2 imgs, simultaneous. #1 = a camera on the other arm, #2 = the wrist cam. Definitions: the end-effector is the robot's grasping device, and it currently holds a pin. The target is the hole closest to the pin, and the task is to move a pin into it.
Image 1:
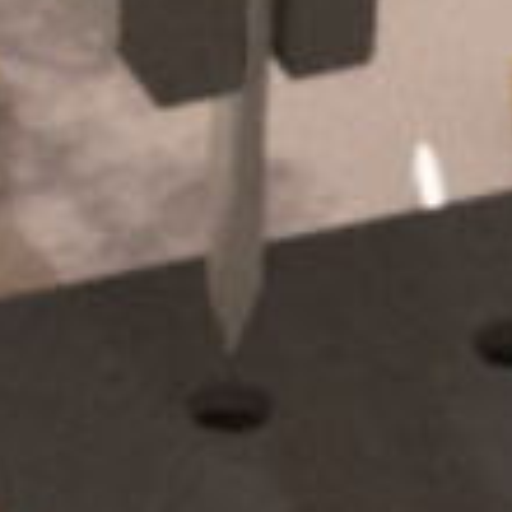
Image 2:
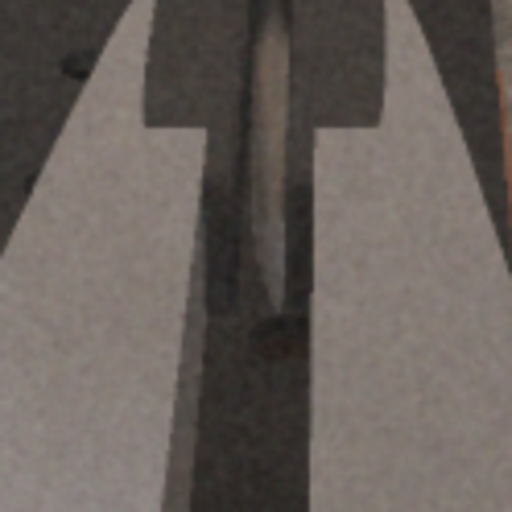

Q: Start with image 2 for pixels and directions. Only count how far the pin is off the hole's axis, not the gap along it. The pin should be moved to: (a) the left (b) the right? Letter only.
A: b
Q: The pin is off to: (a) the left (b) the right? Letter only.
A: a
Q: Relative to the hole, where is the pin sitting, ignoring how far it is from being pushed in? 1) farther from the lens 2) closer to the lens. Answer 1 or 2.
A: 2
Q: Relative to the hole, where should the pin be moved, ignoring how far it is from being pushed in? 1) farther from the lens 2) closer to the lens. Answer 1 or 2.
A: 1
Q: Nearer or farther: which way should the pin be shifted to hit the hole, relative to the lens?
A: Farther
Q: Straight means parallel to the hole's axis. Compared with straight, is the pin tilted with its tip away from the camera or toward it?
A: It's tilted with its tip toward the camera.
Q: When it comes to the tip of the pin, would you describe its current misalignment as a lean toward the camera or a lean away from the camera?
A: Toward
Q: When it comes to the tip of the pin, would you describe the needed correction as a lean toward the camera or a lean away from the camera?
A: Away
